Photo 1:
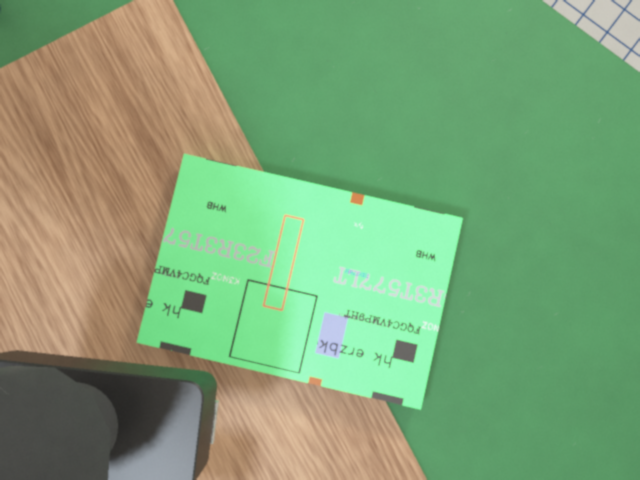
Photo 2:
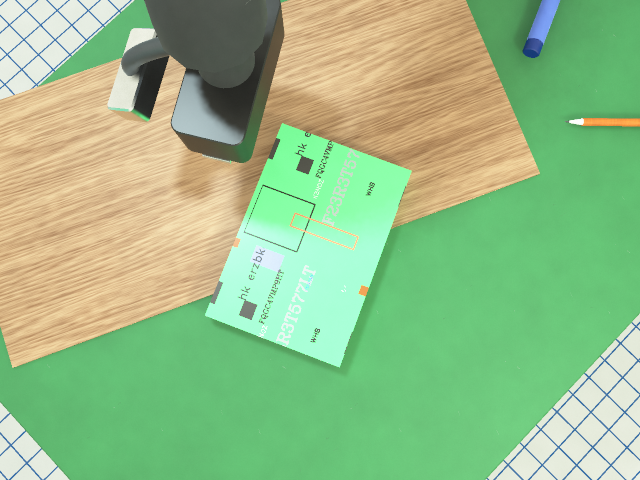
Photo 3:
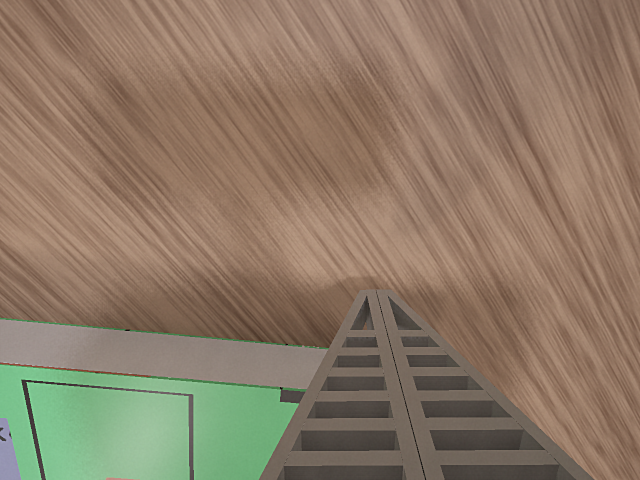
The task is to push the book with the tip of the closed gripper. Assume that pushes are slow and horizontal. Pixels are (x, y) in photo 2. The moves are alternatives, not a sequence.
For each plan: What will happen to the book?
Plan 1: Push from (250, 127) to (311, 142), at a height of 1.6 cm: It slides, and turns clockwise by about 15° (seen from above).
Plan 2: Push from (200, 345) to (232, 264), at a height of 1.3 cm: It slides, and turns clockwise by about 15° (seen from above).
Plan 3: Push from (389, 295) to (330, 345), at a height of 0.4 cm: It slides, and turns clockwise by about 10° (seen from above).
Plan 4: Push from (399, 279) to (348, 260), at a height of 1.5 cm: It slides along with almost no turn.
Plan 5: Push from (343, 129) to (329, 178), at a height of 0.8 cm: It slides along with almost no turn.
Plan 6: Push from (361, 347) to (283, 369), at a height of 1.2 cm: It slides, and turns clockwise by about 20° (seen from above).
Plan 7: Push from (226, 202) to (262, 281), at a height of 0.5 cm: It slides, and turns counterclockwise by about 25° (seen from above).
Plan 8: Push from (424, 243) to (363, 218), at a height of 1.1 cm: It slides, and turns counterclockwise by about 10° (seen from above).
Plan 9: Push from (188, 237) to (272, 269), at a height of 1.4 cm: It slides, and turns counterclockwise by about 15° (seen from above).
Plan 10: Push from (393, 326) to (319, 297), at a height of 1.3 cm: It slides, and turns clockwise by about 15° (seen from above).
